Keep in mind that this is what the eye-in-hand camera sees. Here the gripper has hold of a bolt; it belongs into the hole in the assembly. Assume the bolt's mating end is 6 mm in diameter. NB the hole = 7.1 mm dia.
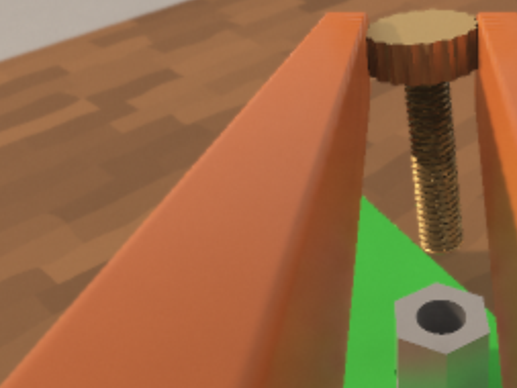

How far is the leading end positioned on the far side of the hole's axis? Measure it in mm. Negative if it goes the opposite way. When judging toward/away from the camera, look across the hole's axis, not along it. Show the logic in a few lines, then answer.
Leading end at (442, 243), hole at (441, 316)
Gap along the axis ≈ 11.8 mm
Pushed straight in, it lands at (441, 312)
Its miss has a component of 4.3 px away from the camera
Scale that way ≈ 4.91 px/mm
Offset = 4.3 / 4.91 = 0.9 mm
Answer: 0.9
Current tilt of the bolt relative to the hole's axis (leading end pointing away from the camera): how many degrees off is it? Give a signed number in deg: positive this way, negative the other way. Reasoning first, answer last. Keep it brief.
If it were straight, the bolt would be seen about 53° from end-on
It's seen about 59° from end-on
Its top leans 59 - 53 = 6° away from the camera, so its leading end points toward the camera
Answer: -6
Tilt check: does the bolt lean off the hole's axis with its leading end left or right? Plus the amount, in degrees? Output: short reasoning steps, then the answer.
Leading end at (442, 243)
30 mm back along its center line: (421, 31)
If it were straight, that would be at (443, 40)
The difference has a component of 22.4 px left
At about 8.17 px/mm, that's 22.4 / 8.17 = 2.7 mm
Its top leans asin(2.7 / 30) = 5° that way, so its leading end points right
Answer: Right, 5 degrees
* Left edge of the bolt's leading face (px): (420, 244)
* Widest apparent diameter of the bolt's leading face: 43 px
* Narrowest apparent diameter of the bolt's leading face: 22 px
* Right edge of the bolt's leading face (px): (463, 241)
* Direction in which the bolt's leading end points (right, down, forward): [0.09, 0.94, 0.32]
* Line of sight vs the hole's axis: 49 degrees
